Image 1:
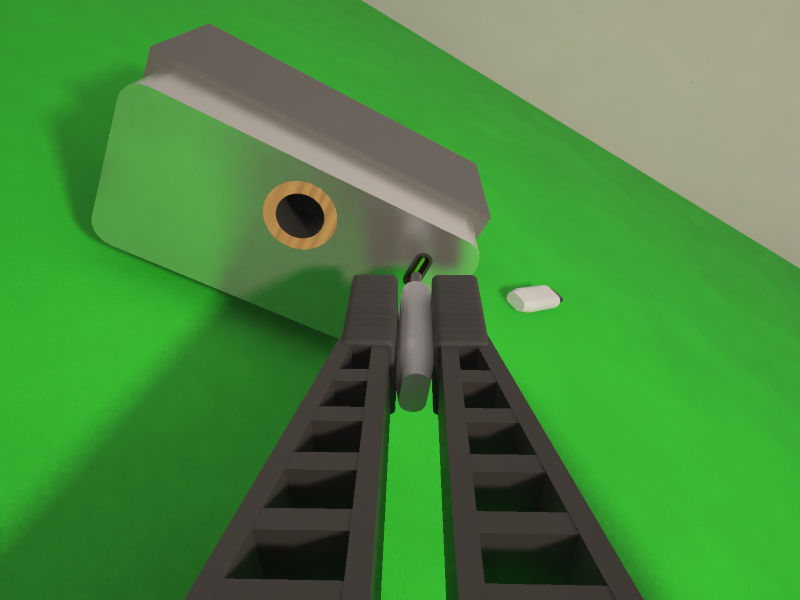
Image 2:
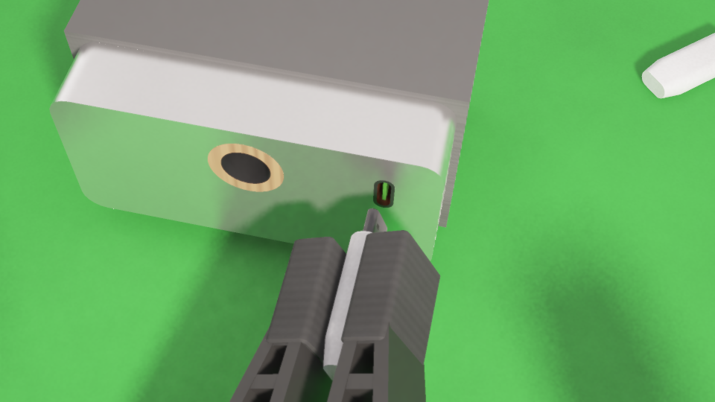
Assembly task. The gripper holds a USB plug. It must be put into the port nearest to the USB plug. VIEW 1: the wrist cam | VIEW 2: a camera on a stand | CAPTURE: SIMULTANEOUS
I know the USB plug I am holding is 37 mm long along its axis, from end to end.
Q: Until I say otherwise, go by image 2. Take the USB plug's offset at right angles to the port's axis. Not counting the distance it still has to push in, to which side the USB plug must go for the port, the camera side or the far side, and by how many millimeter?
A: To the camera side, 1.3 mm.
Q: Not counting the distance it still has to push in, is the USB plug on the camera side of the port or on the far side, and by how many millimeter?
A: On the far side, 1.3 mm.
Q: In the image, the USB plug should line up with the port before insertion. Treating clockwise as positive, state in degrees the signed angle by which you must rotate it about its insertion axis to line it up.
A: +20°
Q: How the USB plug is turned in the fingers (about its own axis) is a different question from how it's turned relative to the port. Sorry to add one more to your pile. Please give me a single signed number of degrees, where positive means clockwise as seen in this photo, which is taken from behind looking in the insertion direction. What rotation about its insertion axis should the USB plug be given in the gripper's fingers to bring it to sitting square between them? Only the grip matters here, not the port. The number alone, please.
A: -8
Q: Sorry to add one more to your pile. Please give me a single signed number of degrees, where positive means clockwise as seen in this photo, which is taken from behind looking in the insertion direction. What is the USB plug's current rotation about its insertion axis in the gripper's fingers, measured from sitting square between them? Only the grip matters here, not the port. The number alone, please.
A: 8
